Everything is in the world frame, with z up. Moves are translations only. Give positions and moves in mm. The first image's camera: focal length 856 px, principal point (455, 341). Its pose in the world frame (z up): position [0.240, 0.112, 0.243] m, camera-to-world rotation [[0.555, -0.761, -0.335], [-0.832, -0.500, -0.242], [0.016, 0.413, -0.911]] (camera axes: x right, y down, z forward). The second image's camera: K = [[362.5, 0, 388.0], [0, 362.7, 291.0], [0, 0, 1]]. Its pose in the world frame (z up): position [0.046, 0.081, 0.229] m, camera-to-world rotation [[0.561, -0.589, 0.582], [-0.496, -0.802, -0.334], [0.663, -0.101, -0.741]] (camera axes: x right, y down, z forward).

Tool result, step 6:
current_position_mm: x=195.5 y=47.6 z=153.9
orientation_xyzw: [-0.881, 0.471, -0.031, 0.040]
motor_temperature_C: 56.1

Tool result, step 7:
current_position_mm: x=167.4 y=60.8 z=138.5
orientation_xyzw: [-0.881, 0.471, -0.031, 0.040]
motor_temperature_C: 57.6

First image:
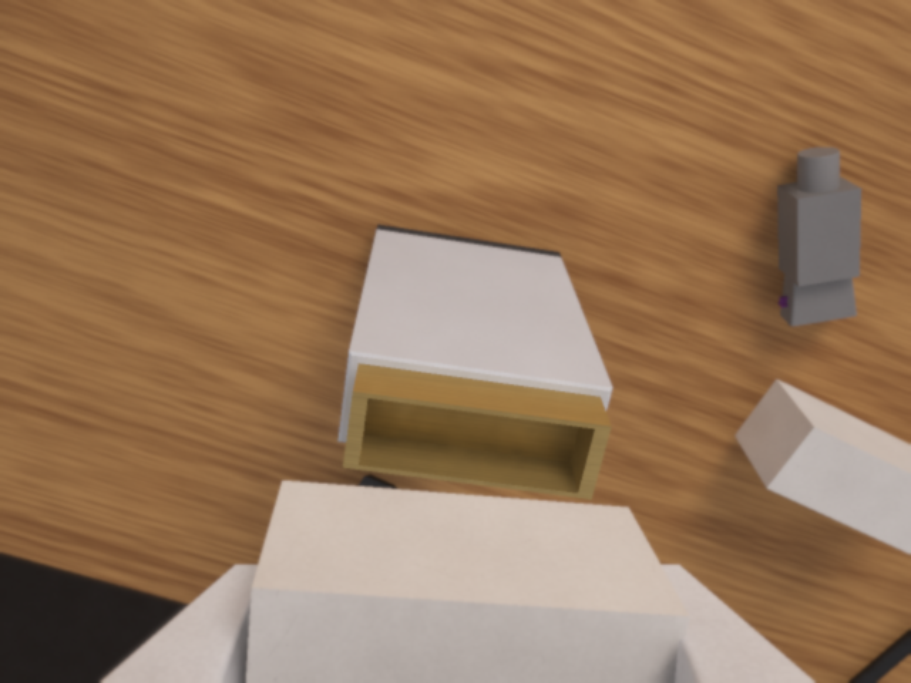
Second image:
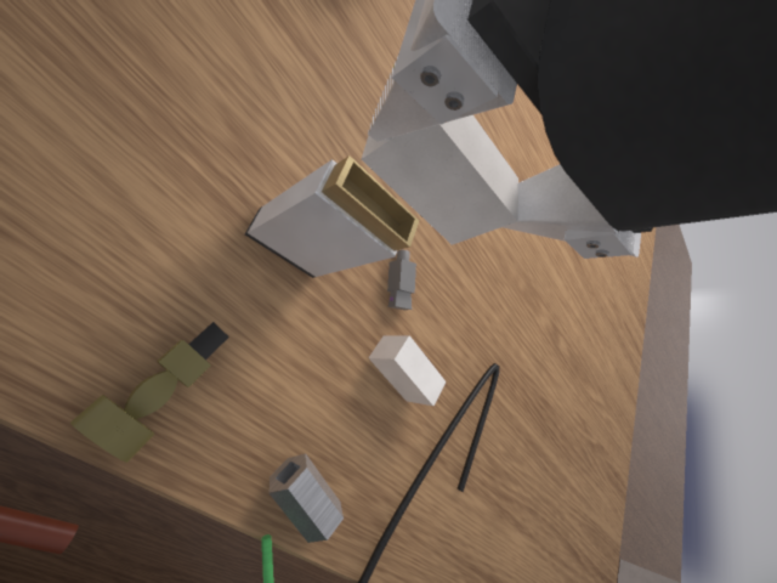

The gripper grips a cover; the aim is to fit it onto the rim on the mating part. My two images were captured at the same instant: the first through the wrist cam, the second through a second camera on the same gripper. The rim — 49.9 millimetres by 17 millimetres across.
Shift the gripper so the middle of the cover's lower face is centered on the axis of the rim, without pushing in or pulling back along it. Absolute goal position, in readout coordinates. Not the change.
x=173.5 y=58.5 z=138.5
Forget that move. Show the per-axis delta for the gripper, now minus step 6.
x=-28.1 y=13.2 z=-15.4
